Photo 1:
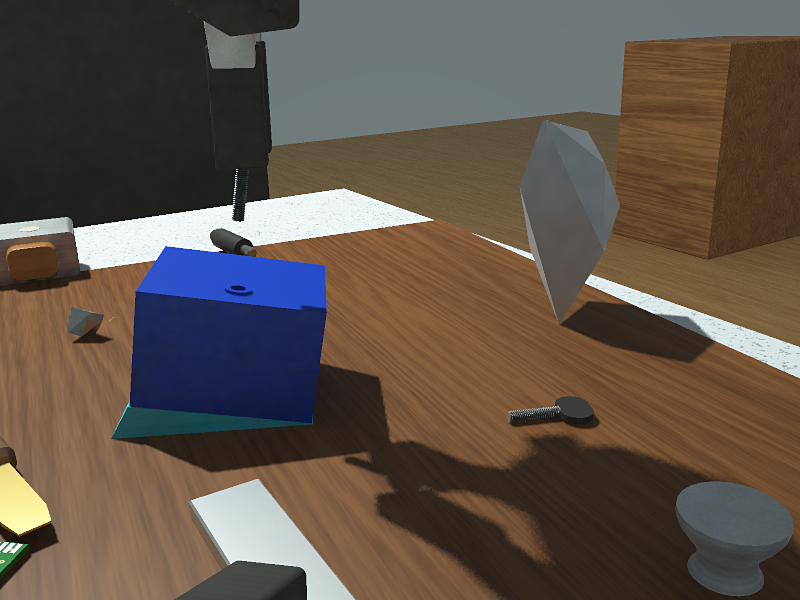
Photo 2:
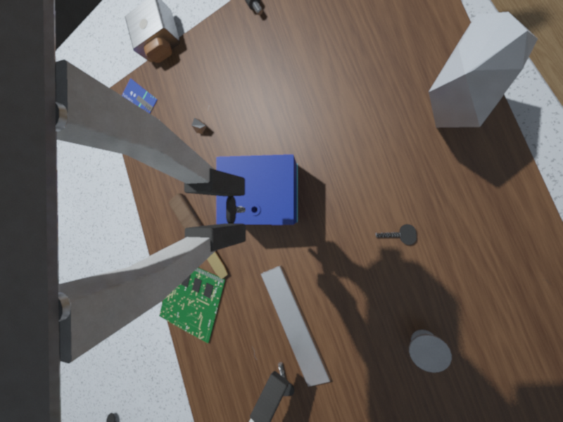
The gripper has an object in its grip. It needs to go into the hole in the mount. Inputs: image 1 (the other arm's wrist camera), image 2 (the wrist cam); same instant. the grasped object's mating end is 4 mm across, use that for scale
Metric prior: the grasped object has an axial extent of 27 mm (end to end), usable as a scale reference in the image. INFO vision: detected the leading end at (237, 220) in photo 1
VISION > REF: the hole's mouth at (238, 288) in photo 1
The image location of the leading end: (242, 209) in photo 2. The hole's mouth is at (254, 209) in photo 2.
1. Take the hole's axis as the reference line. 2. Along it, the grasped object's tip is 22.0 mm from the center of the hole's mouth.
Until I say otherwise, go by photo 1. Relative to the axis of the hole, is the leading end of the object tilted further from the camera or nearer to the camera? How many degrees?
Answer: 0°
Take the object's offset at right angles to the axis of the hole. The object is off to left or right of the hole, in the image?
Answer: Left
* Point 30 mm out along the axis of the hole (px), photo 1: (247, 195)
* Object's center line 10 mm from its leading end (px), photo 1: (240, 188)
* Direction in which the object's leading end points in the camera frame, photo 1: [-0.16, 0.94, 0.32]
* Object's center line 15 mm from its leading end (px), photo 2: (235, 209)
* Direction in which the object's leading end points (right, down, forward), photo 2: [0.15, -0.01, 0.99]
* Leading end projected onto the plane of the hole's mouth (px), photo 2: (251, 209)
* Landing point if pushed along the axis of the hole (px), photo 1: (231, 287)
